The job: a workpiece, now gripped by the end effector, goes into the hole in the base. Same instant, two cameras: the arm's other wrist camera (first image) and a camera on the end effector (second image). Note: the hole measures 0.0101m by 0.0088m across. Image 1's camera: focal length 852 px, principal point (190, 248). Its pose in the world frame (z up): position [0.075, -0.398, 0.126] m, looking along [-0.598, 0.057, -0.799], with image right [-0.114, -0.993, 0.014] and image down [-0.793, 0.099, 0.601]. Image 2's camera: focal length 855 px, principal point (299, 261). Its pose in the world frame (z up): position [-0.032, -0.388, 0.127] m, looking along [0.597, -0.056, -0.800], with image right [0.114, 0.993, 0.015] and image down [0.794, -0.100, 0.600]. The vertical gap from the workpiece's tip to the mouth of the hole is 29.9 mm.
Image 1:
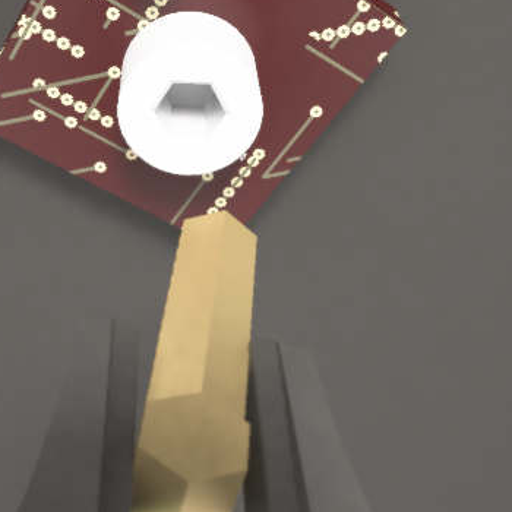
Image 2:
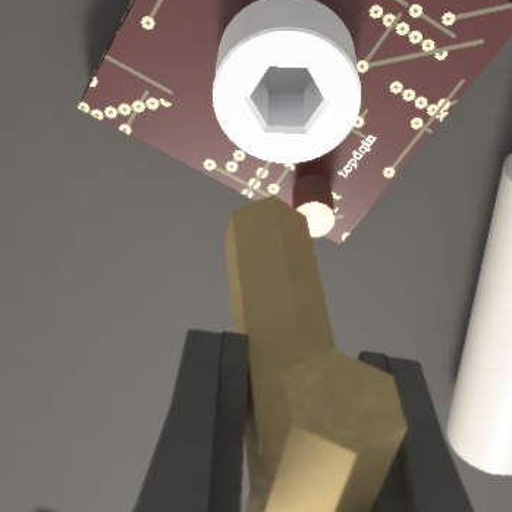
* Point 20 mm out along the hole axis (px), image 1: (192, 194)
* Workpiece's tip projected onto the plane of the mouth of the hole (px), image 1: (207, 114)
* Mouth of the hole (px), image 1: (190, 115)
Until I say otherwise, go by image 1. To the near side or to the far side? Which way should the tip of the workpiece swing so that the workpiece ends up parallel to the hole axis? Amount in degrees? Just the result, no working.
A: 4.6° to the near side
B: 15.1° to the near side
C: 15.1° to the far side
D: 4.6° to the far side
A
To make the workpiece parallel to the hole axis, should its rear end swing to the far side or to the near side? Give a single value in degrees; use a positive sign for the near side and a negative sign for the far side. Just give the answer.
-4.6
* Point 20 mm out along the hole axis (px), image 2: (287, 177)
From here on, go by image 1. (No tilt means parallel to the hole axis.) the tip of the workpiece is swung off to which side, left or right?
right
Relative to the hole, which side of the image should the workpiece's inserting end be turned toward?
Left
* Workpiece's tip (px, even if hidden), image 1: (216, 242)
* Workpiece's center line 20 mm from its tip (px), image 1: (199, 360)
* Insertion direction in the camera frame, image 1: [-0.01, -0.60, 0.80]
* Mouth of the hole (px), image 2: (287, 99)
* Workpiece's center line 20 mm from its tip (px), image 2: (287, 366)
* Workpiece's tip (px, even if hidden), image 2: (265, 226)
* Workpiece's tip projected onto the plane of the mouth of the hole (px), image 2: (268, 100)
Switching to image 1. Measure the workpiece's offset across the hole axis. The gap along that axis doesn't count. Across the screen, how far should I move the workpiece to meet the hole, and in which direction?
2.5 mm to the left
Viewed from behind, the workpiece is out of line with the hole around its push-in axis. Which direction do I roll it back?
Clockwise
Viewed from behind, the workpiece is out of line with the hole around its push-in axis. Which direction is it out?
Counterclockwise
